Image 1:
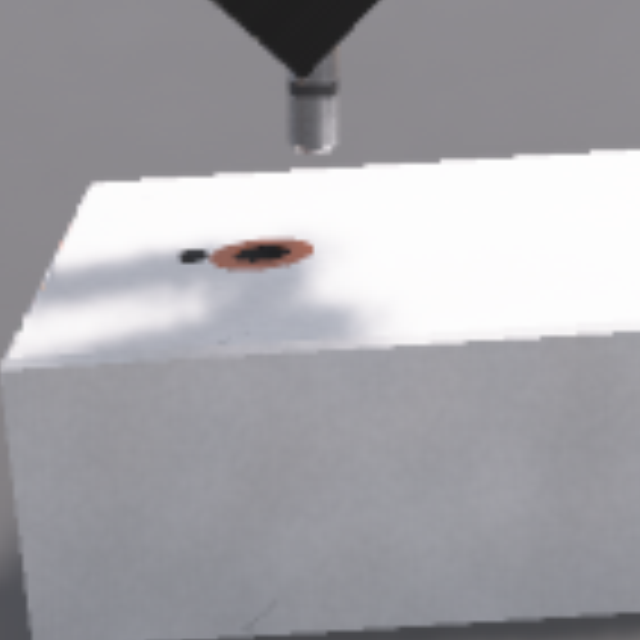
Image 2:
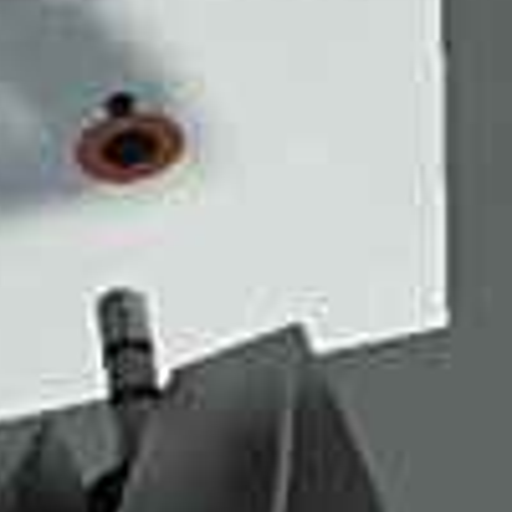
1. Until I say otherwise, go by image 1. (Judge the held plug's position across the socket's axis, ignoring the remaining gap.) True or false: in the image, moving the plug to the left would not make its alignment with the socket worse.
True
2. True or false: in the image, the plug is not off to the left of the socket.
True
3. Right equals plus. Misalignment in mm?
4.3 mm
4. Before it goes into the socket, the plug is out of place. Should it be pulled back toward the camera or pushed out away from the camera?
Pushed out
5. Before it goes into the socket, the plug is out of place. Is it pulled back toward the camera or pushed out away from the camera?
Pulled back
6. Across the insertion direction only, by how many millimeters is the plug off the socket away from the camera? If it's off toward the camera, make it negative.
-3.3 mm
